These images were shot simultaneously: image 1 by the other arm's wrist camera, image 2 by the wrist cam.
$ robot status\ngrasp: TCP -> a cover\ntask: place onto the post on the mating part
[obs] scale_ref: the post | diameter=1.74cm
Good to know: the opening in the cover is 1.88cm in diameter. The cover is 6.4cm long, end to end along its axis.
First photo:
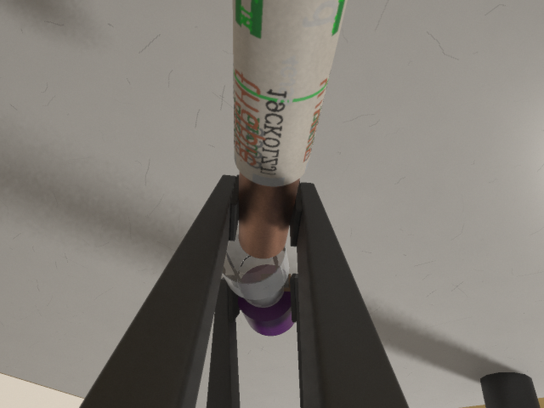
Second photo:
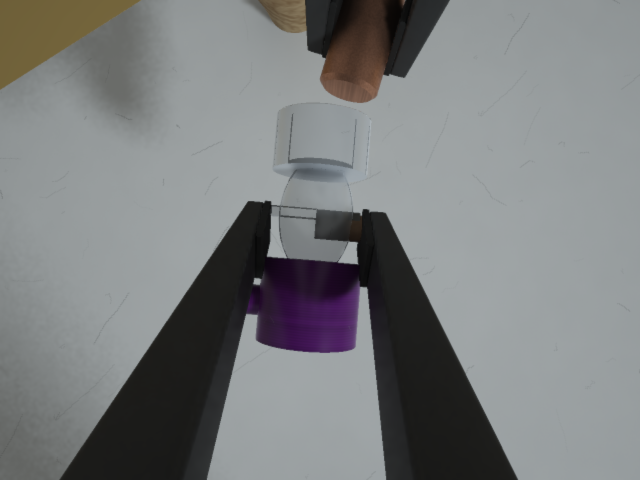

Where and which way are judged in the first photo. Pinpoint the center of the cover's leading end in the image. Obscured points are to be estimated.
(250, 250)
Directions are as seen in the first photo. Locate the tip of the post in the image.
(262, 238)
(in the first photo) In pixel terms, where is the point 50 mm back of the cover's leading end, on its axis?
(268, 298)
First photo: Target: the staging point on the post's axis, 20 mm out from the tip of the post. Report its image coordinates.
(259, 262)
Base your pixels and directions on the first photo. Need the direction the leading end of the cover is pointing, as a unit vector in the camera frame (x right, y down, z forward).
[-0.14, -0.58, -0.80]
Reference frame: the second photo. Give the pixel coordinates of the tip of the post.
(347, 91)
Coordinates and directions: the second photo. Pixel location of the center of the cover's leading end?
(324, 118)
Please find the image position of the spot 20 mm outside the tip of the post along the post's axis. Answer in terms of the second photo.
(327, 157)
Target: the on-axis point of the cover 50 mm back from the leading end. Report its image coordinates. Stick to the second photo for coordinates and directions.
(309, 292)
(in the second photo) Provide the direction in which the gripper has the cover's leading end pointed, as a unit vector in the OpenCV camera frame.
[0.08, -1.00, 0.05]
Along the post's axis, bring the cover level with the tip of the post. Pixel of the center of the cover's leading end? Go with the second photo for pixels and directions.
(333, 87)
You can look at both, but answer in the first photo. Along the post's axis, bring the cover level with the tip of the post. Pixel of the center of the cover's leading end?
(251, 238)
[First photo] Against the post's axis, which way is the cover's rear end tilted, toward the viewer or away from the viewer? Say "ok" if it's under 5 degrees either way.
ok
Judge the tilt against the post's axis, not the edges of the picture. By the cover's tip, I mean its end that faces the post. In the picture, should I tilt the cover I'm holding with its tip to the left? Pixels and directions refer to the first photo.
No
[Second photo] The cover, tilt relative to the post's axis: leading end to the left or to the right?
left
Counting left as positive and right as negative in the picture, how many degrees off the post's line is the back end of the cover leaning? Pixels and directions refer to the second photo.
-12°
